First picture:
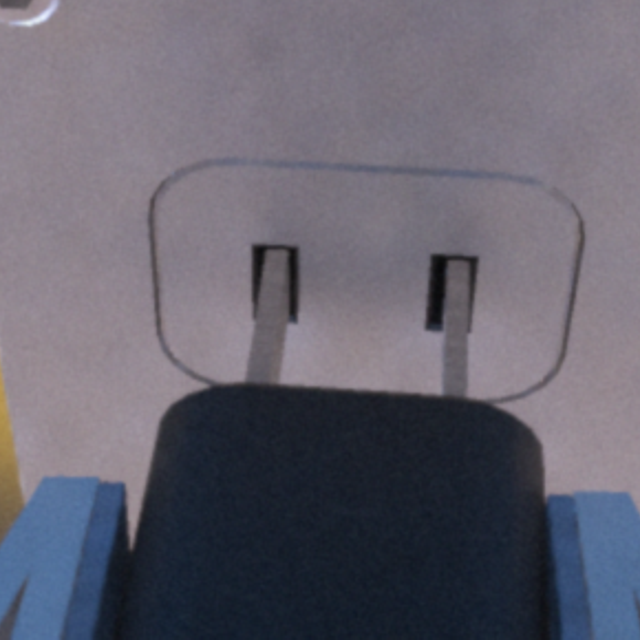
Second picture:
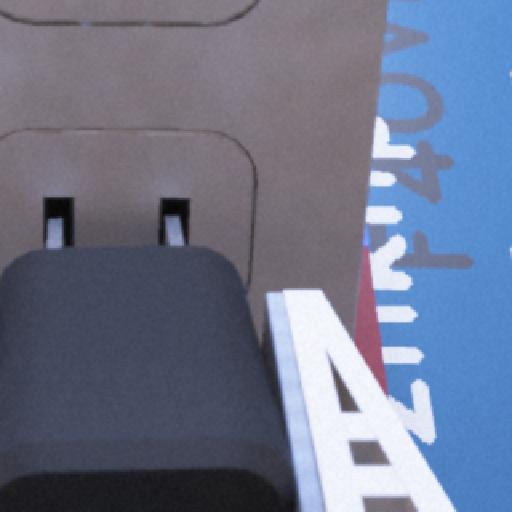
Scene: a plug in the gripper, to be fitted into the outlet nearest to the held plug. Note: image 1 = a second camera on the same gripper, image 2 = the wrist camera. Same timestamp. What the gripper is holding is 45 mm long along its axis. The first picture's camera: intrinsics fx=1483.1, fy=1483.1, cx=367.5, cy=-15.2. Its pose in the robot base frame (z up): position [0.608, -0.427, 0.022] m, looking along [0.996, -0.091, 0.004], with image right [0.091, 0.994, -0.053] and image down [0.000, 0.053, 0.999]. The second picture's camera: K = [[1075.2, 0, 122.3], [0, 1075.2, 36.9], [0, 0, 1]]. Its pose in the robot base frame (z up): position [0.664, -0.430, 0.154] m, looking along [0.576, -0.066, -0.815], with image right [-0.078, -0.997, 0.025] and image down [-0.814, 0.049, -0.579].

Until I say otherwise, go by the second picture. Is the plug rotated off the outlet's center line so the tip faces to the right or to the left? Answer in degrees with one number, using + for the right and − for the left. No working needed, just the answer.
-1
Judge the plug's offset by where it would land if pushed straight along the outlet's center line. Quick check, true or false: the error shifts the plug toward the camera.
False
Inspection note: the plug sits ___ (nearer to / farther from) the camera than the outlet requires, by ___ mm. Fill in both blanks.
Farther from, 1.2 mm
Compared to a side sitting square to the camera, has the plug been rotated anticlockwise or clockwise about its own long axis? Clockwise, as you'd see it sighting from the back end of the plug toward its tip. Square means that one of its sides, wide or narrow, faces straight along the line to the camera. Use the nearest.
Clockwise
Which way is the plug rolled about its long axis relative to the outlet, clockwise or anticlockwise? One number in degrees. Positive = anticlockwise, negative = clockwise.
1
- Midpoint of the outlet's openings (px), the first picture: x=363, y=289
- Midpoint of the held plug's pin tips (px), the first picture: x=367, y=281
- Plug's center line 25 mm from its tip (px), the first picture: x=338, y=606
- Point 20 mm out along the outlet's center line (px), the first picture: x=347, y=536
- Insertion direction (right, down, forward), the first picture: [0.04, -0.59, 0.81]
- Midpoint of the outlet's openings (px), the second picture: x=116, y=230
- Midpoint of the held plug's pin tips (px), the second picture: x=113, y=241
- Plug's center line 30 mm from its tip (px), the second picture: x=125, y=419
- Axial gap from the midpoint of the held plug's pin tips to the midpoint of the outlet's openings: 0.3 mm
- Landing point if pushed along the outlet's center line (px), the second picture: x=113, y=240
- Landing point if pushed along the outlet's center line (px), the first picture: x=367, y=278
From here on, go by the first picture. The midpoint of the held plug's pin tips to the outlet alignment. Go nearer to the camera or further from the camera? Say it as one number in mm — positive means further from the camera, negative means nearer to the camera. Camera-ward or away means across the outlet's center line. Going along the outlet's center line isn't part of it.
1.2
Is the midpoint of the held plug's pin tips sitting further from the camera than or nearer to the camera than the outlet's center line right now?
Nearer
